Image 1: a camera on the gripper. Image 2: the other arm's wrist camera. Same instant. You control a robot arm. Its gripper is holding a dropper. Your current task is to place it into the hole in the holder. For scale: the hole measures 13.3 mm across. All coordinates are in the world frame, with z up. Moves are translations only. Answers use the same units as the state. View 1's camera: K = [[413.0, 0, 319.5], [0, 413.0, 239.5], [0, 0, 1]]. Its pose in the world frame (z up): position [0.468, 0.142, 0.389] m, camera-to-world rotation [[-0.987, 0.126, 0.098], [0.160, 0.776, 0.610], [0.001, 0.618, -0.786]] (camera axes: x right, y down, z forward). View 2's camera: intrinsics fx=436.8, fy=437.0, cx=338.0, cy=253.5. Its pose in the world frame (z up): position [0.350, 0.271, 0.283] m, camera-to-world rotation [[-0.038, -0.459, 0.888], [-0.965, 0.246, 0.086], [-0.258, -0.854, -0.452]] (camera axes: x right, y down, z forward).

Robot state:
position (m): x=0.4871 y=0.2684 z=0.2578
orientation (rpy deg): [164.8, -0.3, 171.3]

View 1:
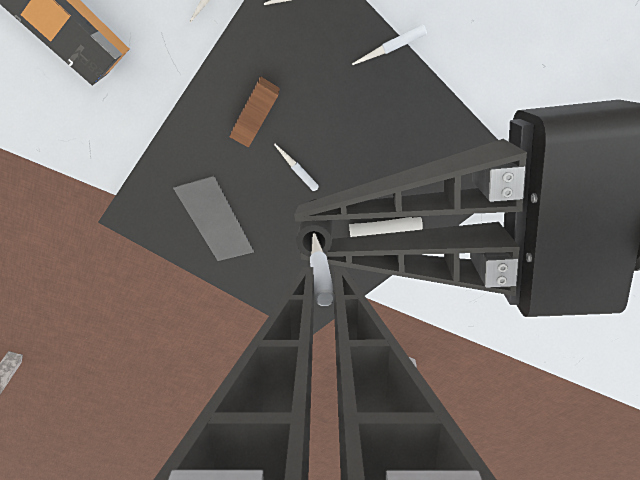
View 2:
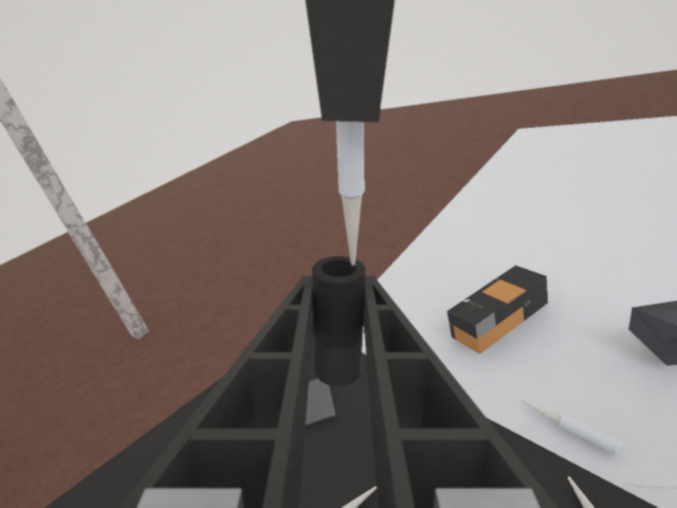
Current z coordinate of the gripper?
0.2578 m
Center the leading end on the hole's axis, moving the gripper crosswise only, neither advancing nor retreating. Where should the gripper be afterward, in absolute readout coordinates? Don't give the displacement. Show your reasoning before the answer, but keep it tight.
Now at x=0.4871 y=0.2684 z=0.2578
Move by x=0.0010 y=0.0051 z=0.0014
x: 0.4871 + 0.0010 = 0.4881
y: 0.2684 + 0.0051 = 0.2735
z: 0.2578 + 0.0014 = 0.2592
Answer: x=0.4881 y=0.2735 z=0.2592
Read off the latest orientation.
[164.8, -0.3, 171.3]
